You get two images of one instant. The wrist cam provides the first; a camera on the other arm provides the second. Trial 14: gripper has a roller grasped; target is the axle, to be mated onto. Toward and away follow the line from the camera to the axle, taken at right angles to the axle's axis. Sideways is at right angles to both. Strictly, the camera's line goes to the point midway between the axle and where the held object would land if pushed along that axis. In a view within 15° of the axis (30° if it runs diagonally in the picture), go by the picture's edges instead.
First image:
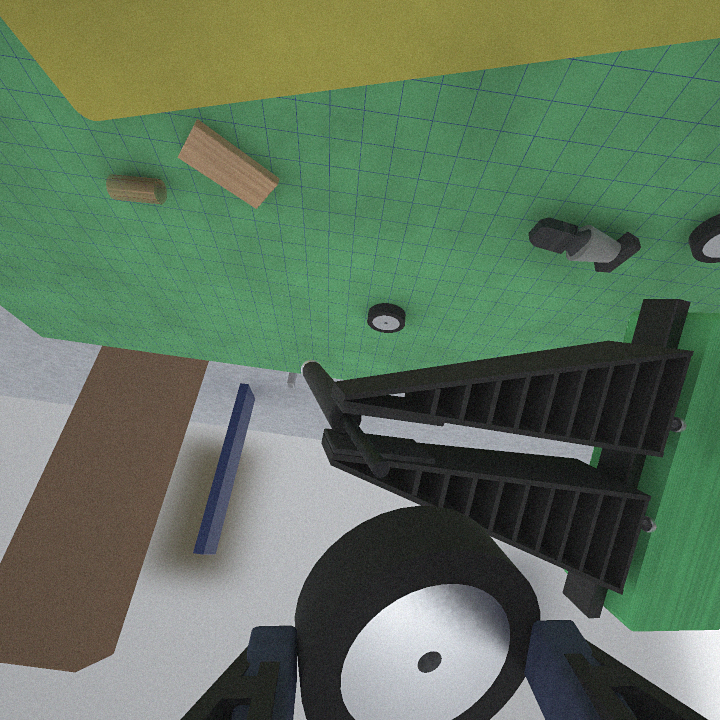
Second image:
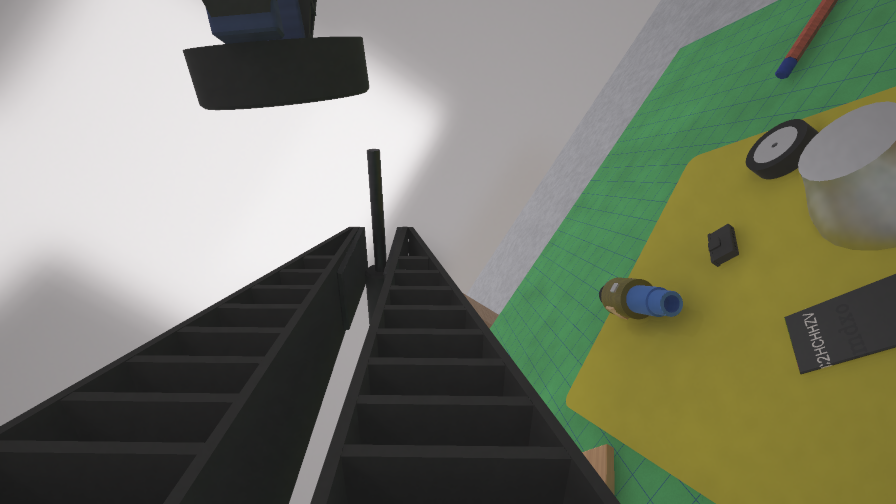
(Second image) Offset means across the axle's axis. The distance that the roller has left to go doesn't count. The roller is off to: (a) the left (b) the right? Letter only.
a

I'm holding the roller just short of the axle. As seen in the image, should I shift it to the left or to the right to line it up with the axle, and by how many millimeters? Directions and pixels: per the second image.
To the right, 19.5 mm

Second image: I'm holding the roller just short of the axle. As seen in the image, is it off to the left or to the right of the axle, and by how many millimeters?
To the left, 19.5 mm

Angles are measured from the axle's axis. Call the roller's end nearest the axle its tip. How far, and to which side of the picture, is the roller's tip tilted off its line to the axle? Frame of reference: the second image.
5° to the right

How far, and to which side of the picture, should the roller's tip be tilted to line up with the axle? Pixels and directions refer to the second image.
5° to the left
